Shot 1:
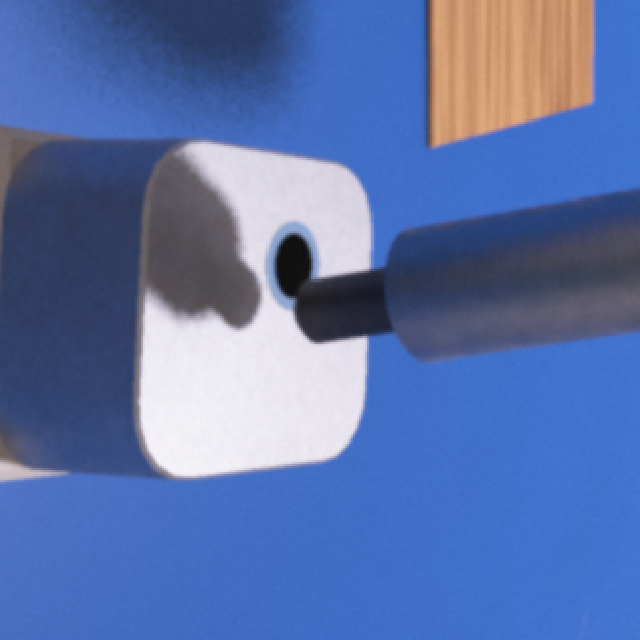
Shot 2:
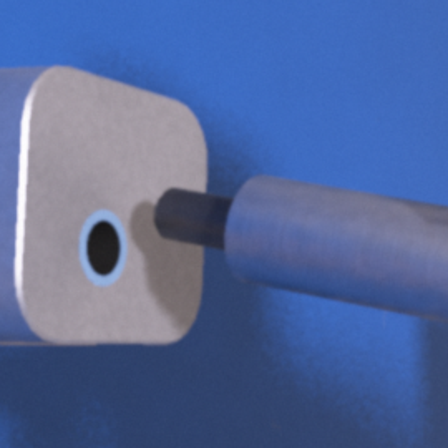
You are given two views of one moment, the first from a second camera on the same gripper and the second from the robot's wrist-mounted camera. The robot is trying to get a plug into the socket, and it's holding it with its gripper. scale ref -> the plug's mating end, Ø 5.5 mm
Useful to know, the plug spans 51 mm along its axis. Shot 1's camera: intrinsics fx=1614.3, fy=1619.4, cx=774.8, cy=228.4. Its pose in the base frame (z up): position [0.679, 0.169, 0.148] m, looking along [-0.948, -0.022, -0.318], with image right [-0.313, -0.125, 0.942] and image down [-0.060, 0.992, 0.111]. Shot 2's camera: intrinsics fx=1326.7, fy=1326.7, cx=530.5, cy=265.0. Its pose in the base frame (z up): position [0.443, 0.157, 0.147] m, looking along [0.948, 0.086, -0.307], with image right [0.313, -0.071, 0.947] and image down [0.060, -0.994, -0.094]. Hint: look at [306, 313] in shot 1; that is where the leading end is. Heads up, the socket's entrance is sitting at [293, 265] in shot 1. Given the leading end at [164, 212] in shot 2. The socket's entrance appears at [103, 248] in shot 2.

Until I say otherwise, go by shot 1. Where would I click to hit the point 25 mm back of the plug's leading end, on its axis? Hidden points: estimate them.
[575, 270]
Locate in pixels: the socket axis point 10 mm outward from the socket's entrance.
[393, 267]
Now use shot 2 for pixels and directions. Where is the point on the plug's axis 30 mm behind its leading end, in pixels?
[424, 260]
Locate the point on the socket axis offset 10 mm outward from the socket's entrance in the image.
[188, 248]
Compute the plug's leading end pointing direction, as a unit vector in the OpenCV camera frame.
[-0.93, -0.17, 0.32]
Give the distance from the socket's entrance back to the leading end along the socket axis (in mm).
4 mm
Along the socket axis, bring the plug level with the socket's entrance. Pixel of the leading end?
[128, 212]
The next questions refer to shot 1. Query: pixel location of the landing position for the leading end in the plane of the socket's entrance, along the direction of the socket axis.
[262, 312]
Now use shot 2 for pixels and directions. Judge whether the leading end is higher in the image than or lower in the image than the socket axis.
higher
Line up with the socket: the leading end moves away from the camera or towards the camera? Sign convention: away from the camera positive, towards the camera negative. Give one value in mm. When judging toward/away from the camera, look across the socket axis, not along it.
-4
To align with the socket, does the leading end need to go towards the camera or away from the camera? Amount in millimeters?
towards, 4 mm
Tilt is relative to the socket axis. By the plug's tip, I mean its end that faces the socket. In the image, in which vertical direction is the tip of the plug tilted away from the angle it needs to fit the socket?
Up
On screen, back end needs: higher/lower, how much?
Higher, 9°
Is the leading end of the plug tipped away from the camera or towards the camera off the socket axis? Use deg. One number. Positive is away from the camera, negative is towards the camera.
1
